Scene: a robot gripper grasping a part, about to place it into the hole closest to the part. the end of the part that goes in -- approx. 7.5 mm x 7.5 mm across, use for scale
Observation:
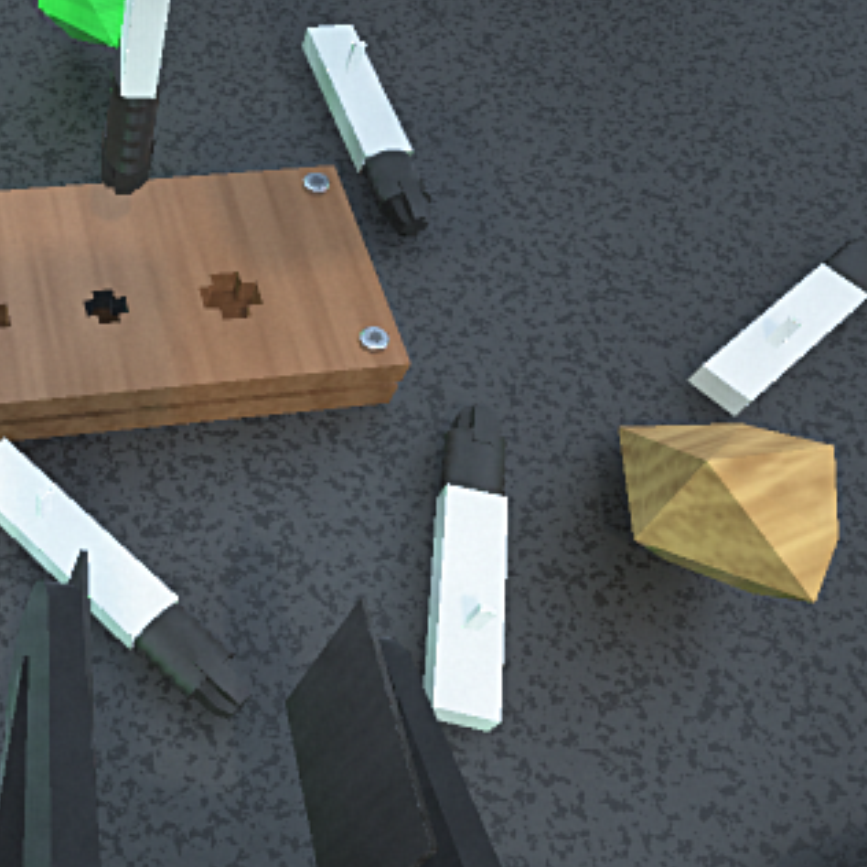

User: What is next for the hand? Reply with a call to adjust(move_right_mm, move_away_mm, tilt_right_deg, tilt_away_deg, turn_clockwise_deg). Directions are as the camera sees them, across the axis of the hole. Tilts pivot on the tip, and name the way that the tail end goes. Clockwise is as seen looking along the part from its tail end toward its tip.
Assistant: adjust(-0.1, -0.1, 0, 0, -10)
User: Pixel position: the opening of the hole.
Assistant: [106, 306]
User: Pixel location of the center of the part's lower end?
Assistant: [122, 182]
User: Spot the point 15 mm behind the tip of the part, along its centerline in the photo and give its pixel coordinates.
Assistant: [134, 97]
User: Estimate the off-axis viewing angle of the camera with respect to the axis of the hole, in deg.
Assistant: 43
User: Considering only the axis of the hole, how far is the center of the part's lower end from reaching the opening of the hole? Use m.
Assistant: 0.0275 m
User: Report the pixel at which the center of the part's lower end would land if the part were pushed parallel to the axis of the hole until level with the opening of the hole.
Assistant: [106, 306]
